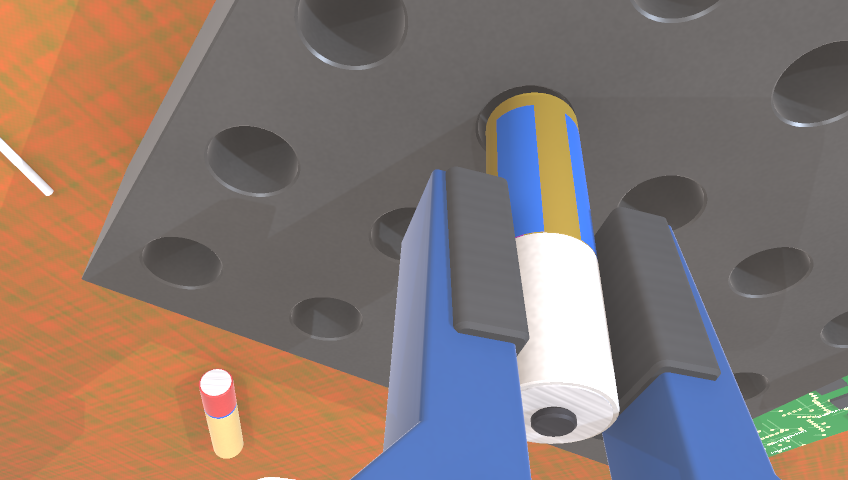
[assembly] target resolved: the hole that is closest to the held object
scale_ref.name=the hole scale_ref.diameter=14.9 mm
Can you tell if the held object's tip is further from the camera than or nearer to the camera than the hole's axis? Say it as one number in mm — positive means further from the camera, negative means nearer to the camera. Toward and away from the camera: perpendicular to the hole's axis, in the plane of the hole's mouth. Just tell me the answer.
0.2
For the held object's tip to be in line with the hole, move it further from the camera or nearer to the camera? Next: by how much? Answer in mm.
0.2 mm nearer
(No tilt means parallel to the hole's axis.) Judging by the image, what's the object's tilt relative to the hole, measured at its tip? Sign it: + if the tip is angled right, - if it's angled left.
3°
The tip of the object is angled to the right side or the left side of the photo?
It is angled to the right side.
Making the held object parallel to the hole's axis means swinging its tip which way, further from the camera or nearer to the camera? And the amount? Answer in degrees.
1° nearer
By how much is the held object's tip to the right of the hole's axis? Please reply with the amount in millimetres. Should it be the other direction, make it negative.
0.9
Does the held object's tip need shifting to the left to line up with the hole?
yes
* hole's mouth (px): (525,126)
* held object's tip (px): (531,128)
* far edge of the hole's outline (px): (530,160)
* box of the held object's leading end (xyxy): [485, 91, 577, 162]
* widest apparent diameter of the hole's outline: 95 px
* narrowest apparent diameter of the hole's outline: 73 px
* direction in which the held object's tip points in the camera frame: [0.05, -0.74, 0.67]
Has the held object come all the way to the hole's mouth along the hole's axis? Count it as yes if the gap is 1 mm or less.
yes
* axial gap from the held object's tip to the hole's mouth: 0.5 mm
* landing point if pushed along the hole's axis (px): (530,126)
